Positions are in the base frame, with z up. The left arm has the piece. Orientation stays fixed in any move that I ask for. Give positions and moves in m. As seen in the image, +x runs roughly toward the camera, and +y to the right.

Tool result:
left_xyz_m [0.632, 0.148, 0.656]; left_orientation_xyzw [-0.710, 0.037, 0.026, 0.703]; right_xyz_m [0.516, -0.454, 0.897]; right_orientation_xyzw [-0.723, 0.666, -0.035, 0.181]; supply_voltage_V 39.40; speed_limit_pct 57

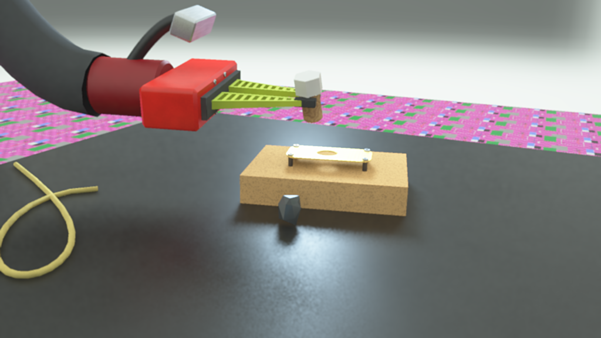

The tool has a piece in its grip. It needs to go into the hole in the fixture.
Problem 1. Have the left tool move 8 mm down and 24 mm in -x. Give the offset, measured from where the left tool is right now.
[-0.024, 0.000, -0.008]
